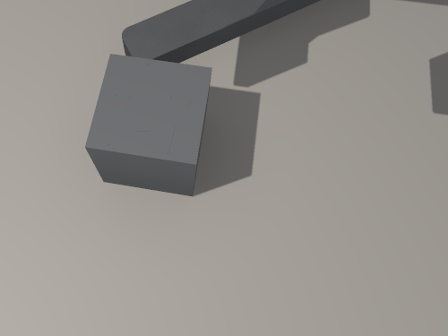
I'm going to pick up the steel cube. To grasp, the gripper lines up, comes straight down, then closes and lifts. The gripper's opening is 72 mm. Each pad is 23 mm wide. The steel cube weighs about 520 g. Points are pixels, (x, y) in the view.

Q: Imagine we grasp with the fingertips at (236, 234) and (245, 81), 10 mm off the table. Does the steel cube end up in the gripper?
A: No.
